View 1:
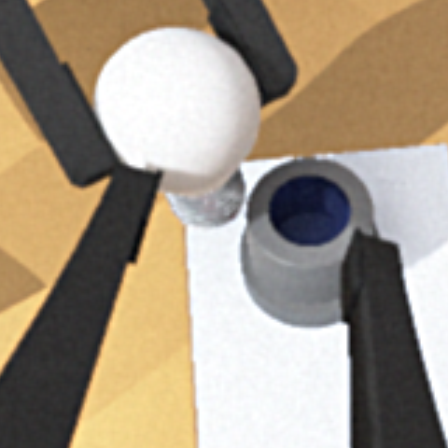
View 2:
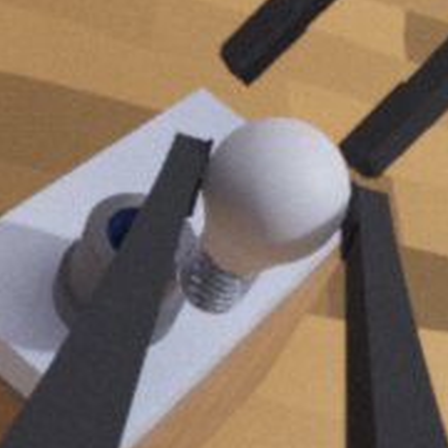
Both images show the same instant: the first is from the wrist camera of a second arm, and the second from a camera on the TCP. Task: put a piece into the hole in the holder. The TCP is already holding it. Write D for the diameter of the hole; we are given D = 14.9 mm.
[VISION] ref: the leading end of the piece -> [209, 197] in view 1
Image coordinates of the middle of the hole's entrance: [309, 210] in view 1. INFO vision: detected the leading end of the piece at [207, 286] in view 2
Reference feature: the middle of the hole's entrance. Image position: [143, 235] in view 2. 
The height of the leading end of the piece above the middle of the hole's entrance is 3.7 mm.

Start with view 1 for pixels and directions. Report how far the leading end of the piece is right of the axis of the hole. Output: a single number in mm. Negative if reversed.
-18
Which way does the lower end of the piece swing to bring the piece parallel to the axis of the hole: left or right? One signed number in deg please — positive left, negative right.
5
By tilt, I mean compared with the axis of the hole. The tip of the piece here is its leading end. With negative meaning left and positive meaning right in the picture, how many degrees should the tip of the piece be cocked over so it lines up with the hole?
-5°
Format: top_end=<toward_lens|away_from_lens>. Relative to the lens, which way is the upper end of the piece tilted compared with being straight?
top_end=toward_lens
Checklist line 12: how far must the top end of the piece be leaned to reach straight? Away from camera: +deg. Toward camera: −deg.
3°
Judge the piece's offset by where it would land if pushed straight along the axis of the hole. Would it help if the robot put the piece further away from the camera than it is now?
No
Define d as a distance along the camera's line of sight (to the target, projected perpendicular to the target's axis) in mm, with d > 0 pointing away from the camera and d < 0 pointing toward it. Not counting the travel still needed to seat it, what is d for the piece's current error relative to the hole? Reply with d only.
2
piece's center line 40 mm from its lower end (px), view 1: [165, 77]
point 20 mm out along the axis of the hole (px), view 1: [308, 150]
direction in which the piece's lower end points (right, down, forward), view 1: [0.07, 0.45, 0.89]
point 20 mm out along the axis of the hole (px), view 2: [171, 169]
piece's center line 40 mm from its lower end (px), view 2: [301, 155]
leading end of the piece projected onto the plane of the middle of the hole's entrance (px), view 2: [201, 297]
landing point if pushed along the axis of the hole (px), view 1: [210, 207]
